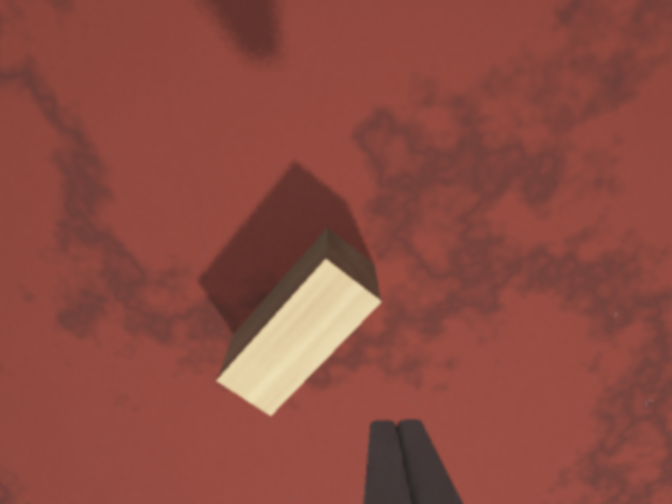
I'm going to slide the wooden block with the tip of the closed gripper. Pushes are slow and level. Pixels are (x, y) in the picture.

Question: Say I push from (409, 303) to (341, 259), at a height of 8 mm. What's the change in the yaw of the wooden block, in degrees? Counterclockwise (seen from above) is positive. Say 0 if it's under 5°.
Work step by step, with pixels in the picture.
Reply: In the picture, it goes mostly left.
The center of mass is at (299, 319). Projected to the push's height, it's at (300, 310).
The push's line passes above the center of mass.
Pushing left, above the center of mass, turns it counterclockwise.
Answer: 31
